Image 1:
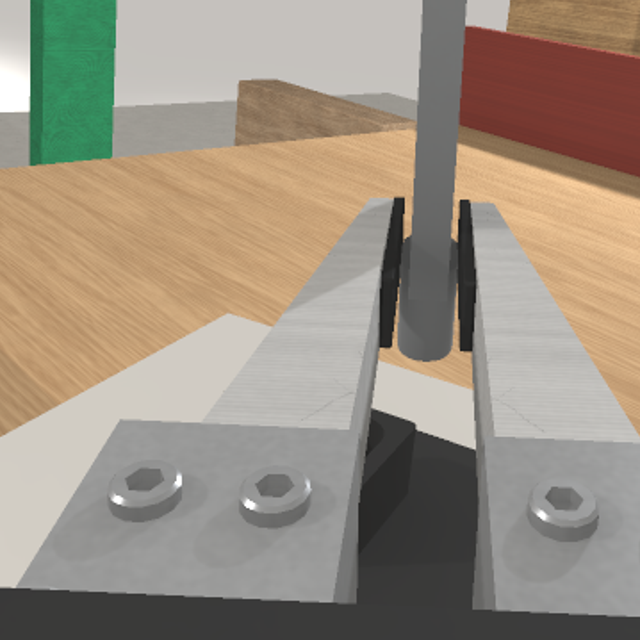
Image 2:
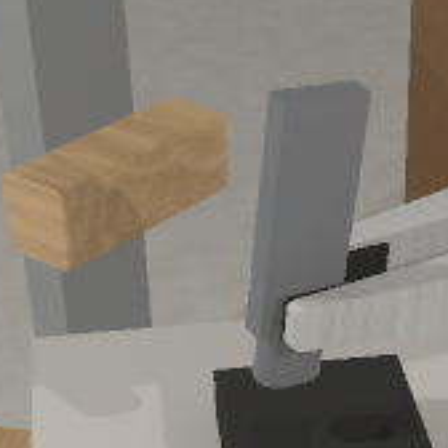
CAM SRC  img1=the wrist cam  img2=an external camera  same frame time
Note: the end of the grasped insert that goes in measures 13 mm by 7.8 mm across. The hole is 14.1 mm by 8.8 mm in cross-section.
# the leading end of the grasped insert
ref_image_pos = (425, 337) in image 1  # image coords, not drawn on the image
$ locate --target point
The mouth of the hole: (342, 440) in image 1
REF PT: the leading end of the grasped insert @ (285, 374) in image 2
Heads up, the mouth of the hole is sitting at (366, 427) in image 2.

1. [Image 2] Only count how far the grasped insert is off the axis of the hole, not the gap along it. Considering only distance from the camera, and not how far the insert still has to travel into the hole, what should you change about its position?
Move it closer to the camera
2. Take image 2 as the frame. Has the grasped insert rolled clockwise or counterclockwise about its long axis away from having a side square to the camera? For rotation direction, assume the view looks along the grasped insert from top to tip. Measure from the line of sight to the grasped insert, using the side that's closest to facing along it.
Counterclockwise
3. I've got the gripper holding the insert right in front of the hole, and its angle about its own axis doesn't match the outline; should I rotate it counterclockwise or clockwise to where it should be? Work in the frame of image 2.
Rotate it 23° clockwise.
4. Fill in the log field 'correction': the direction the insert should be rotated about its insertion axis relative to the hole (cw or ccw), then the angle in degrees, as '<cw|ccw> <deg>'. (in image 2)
cw 23
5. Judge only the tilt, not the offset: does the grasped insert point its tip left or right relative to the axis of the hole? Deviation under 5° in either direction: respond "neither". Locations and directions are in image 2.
Left
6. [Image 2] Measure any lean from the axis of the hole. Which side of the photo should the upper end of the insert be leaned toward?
The left.
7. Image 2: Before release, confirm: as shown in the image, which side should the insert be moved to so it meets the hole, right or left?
Right
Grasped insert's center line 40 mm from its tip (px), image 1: (440, 65)
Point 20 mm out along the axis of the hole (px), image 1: (356, 300)
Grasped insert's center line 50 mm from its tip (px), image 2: (317, 118)
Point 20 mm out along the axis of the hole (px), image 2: (368, 335)
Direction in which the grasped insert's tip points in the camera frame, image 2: [-0.11, 0.81, 0.57]
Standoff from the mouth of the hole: 11 mm
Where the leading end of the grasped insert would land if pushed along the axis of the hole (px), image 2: (286, 421)
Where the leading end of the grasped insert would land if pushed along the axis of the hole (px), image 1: (416, 403)
